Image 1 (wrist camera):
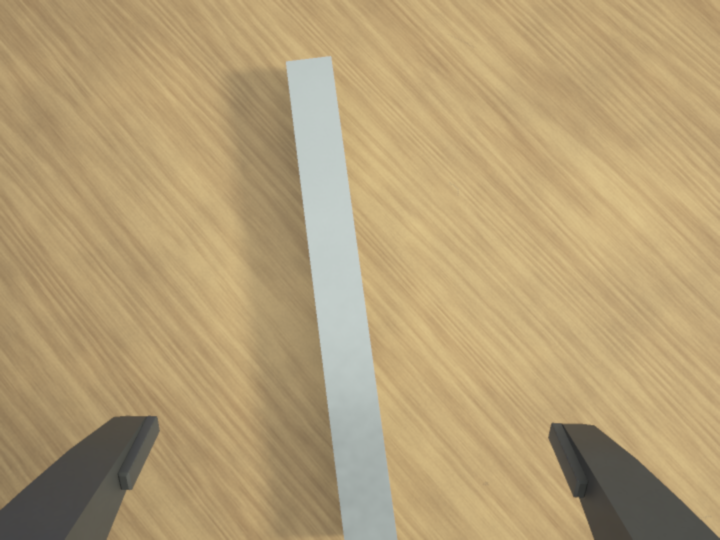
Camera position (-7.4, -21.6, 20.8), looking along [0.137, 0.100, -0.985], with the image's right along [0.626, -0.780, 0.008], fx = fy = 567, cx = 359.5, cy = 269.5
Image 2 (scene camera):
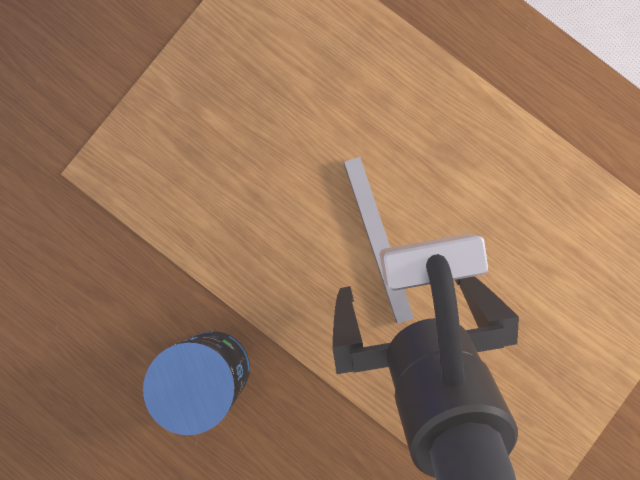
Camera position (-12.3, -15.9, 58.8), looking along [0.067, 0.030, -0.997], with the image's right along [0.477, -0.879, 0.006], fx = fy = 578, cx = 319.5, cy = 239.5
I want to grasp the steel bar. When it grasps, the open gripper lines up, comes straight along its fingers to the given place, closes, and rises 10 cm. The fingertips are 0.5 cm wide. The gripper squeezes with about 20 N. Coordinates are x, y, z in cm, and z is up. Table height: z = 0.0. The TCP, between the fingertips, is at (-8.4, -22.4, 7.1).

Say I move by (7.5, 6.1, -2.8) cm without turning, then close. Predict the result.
The fingers miss it, and close on air.
